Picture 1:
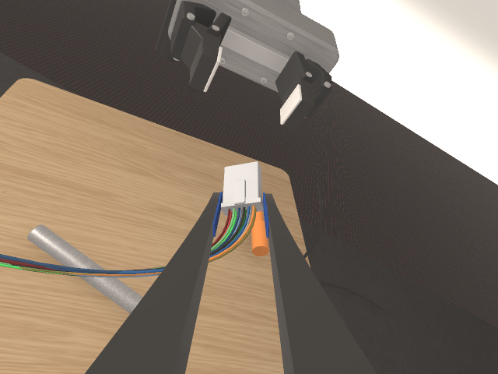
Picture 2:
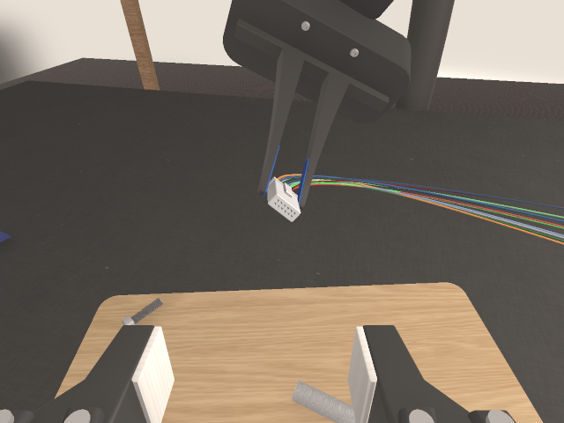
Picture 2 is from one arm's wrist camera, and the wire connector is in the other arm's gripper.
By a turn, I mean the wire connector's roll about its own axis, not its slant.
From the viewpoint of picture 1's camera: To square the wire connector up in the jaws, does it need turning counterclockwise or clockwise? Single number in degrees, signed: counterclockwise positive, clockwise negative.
-17
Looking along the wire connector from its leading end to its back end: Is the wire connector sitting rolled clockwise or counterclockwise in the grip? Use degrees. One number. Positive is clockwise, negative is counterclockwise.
17
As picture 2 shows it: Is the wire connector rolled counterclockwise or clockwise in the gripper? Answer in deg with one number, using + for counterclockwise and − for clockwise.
-17
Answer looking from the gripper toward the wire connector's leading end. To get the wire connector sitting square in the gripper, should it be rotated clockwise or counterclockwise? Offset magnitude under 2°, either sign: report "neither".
clockwise
